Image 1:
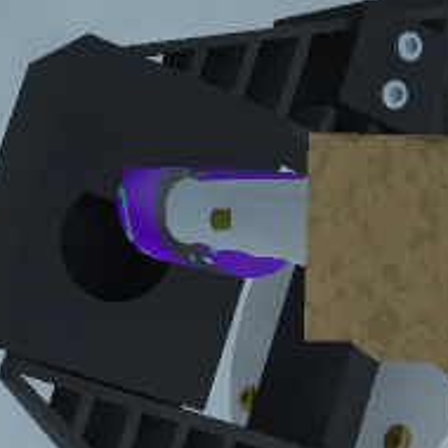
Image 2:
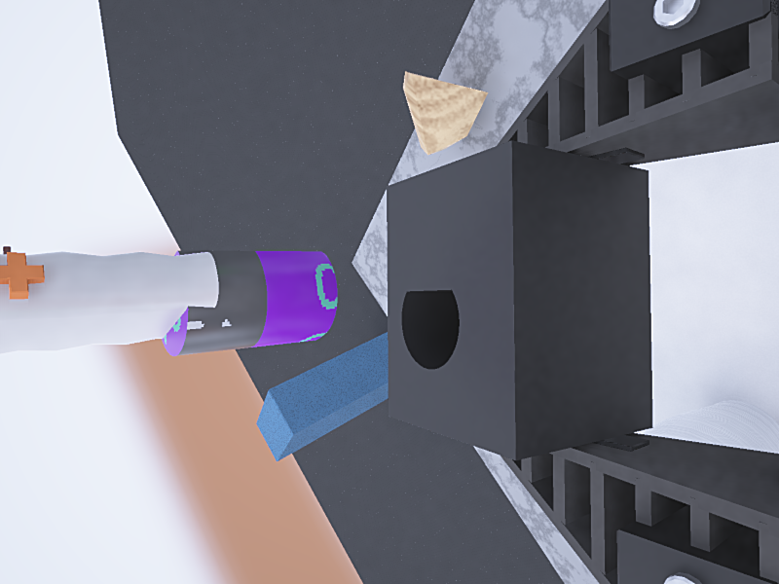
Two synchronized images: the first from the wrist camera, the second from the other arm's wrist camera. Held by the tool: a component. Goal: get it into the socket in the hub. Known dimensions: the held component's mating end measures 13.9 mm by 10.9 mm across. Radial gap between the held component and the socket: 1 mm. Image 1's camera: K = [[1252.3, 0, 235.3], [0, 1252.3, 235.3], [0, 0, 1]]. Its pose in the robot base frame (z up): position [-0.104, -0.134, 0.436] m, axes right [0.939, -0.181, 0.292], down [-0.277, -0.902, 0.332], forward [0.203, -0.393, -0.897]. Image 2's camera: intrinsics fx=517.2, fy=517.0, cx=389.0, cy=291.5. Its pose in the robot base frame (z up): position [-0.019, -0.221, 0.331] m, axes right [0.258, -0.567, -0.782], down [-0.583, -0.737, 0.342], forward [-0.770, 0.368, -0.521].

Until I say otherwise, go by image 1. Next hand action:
Swing the component's tail end 5° up in the image and 5° toward the camera, pivoting on its tip. Turn it 20° clockwise, as seen from its tail end. Move the component 4.9 mm down in the image. Then push it straight in.
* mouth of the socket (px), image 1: (118,242)
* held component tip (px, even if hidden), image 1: (169,201)
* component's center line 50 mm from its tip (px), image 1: (431,234)
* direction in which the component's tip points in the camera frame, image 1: [-0.48, -0.08, 0.87]
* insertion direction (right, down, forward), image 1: [-0.40, 0.00, 0.92]
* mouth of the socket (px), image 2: (428,320)
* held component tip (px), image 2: (313,292)
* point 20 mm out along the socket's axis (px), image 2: (315,324)
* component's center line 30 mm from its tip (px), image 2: (75,304)
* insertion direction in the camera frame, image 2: [0.85, 0.00, 0.53]
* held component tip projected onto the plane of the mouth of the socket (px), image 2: (421,292)
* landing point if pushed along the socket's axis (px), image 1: (117,204)
